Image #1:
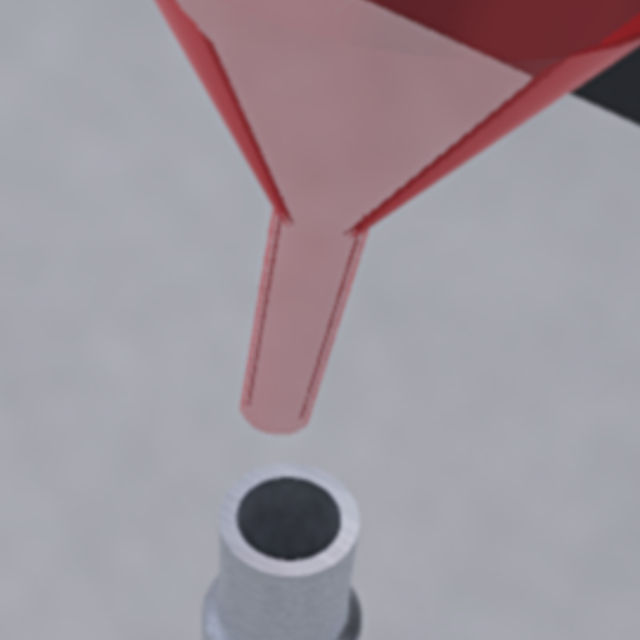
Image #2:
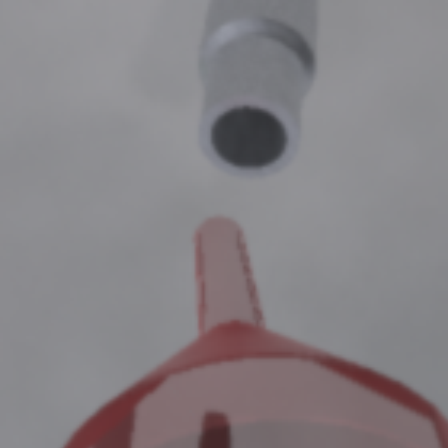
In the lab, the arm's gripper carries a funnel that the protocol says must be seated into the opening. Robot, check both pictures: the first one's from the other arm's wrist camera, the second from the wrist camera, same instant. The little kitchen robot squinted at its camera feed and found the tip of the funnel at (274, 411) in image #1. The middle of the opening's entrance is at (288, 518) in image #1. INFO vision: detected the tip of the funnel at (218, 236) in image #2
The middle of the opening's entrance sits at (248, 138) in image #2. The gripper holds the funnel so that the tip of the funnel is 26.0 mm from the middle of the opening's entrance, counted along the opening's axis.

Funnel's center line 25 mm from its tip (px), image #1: (315, 240)
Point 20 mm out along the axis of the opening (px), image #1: (295, 423)
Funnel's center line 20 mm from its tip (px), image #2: (229, 310)
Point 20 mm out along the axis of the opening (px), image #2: (241, 204)
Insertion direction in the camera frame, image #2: [0.16, -0.56, 0.81]
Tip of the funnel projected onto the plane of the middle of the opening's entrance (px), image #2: (230, 147)
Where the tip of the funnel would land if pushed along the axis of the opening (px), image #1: (268, 535)
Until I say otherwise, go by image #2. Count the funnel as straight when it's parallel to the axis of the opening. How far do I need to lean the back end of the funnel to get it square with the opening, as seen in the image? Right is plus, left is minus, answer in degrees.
-9°
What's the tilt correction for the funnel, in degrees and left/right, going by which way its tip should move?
9° right
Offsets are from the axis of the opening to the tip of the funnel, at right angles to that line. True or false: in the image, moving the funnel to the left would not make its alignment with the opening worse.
False
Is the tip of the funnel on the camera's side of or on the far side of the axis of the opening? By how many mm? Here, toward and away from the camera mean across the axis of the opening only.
3 mm to the far side
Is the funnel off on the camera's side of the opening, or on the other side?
the other side
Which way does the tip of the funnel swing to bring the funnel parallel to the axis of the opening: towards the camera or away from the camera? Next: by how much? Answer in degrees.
6 degrees towards
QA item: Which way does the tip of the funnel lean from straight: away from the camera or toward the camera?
The tip leans 6° away from the camera.
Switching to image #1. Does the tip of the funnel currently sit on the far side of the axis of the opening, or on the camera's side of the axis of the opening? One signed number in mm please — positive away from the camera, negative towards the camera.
-3
